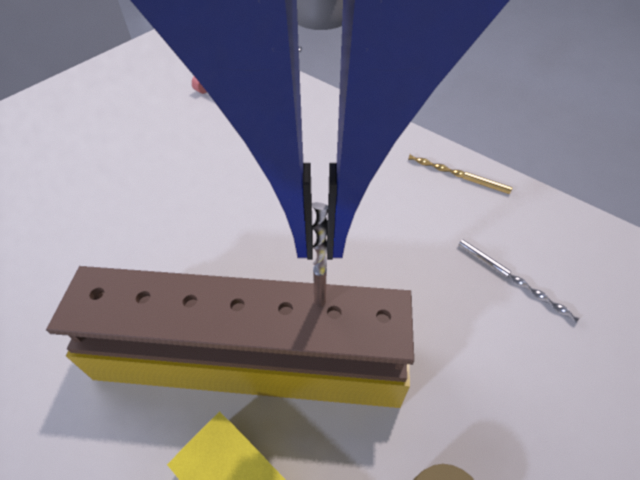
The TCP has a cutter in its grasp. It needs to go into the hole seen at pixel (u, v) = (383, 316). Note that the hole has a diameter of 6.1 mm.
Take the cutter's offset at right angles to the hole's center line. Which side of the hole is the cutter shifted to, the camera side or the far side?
The far side, 3 mm.

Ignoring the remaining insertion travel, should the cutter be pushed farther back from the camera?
No.

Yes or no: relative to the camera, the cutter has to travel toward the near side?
Yes

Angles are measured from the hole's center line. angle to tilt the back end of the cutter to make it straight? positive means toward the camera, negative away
-10°

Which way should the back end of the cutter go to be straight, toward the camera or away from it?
Away from the camera, by 10°.

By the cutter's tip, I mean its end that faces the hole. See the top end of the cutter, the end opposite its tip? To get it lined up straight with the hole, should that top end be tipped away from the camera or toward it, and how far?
Away from the camera, 10 degrees.

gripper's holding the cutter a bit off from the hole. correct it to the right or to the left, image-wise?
to the right

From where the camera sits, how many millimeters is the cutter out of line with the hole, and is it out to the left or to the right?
26 mm, to the left

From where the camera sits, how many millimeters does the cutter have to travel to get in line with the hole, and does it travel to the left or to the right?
26 mm, to the right

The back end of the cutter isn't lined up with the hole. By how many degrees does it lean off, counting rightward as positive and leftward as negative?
+2°

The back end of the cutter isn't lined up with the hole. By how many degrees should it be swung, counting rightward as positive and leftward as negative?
-2°
